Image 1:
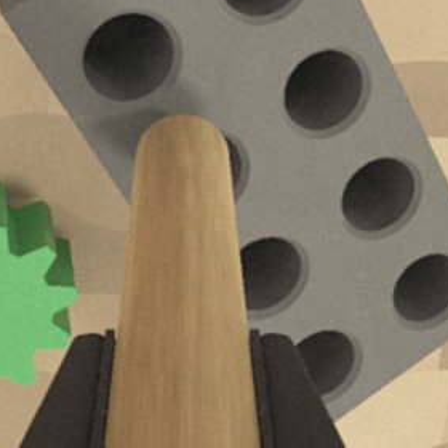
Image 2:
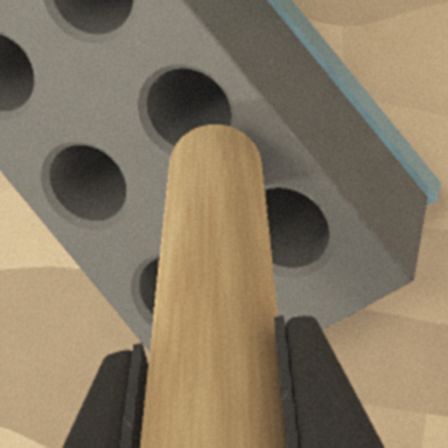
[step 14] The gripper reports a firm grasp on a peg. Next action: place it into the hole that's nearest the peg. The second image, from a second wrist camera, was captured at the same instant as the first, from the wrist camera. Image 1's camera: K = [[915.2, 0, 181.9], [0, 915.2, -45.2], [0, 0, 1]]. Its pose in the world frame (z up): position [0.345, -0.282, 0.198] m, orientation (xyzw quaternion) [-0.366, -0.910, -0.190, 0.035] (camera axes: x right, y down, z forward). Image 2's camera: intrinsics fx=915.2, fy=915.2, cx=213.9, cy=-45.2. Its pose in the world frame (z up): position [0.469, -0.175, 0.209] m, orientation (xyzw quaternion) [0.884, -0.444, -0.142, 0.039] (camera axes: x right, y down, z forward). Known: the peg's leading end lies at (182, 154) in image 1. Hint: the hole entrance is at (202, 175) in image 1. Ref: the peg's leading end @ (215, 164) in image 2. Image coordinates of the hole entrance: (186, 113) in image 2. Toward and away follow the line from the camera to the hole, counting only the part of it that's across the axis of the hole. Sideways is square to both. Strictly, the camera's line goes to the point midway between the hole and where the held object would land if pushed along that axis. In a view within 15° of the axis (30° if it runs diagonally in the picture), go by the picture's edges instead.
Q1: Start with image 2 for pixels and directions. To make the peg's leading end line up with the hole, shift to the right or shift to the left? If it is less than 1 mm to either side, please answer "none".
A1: Left
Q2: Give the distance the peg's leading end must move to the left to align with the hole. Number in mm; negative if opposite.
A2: 10.6
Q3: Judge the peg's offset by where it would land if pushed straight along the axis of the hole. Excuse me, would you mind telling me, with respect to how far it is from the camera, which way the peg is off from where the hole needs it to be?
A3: Too far from the camera
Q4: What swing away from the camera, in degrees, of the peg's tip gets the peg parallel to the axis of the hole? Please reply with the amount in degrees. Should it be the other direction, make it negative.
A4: -11
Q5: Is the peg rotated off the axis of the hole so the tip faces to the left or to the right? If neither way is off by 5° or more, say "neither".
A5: Left
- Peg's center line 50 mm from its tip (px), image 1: (182, 312)
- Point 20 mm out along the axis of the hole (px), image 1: (236, 227)
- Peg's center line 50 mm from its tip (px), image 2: (215, 325)
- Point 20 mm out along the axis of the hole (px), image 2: (150, 159)
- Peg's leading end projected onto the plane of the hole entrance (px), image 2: (224, 151)
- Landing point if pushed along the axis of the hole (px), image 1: (173, 141)
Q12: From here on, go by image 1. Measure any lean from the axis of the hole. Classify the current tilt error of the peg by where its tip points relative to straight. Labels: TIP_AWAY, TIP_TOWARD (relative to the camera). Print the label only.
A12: TIP_AWAY
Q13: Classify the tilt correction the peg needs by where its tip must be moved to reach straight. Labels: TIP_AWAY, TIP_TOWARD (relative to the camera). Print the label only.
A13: TIP_TOWARD
